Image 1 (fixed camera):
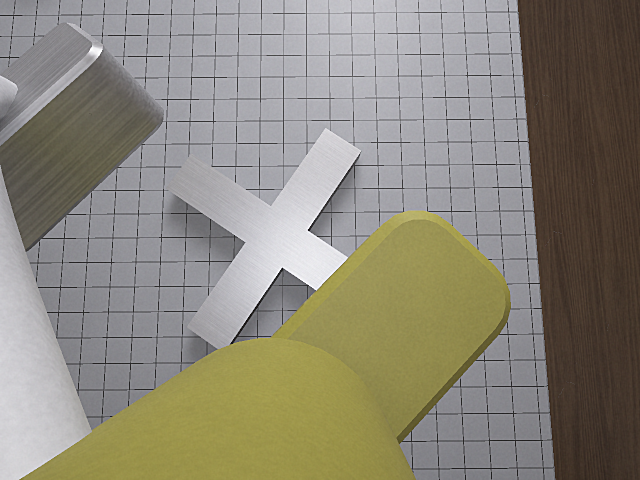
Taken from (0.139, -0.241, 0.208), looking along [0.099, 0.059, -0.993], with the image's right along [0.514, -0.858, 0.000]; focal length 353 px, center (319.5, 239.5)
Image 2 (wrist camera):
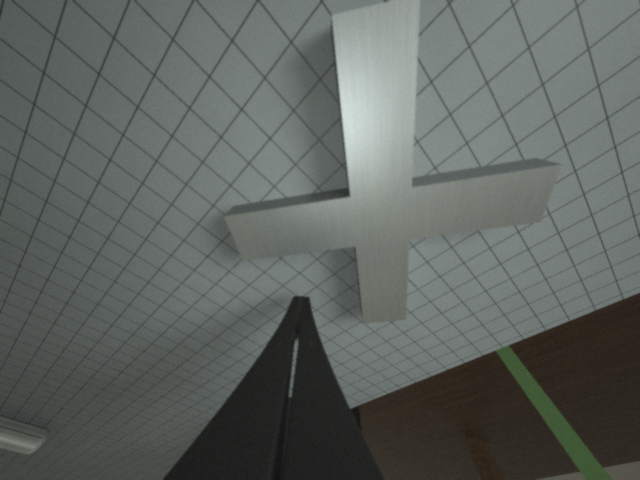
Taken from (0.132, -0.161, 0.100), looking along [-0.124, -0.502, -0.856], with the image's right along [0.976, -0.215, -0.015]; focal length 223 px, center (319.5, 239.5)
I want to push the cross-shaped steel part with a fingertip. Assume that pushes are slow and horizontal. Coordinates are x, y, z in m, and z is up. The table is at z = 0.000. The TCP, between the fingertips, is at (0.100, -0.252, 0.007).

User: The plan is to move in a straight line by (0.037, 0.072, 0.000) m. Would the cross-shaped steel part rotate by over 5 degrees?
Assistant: Yes.

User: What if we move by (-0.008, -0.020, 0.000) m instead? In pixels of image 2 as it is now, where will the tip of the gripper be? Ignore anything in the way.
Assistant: (296, 322)

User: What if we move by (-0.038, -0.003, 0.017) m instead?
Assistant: (233, 336)

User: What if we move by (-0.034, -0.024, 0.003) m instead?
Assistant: (258, 336)
